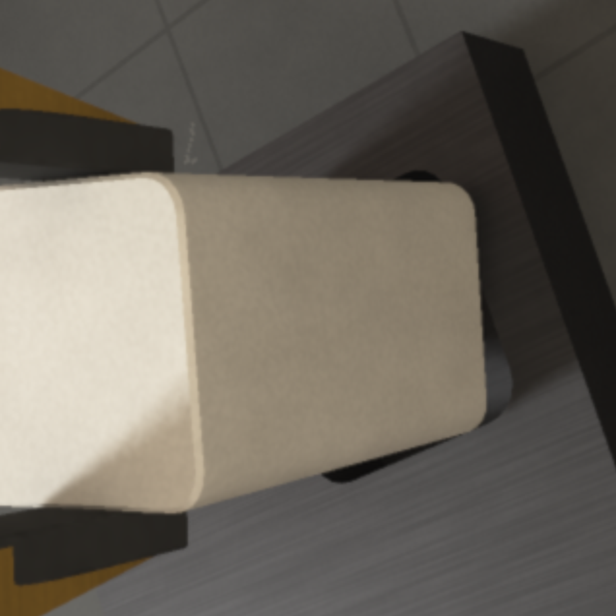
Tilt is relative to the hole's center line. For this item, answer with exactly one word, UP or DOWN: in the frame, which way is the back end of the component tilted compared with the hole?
DOWN
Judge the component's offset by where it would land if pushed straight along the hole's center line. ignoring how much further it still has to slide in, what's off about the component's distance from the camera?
it's too close
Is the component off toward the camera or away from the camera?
toward the camera
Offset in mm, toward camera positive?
1.4 mm
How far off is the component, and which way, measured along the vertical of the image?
2.7 mm toward the top
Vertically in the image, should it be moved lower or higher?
Lower
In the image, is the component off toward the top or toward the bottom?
Top
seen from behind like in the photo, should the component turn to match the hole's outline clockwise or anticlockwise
anticlockwise
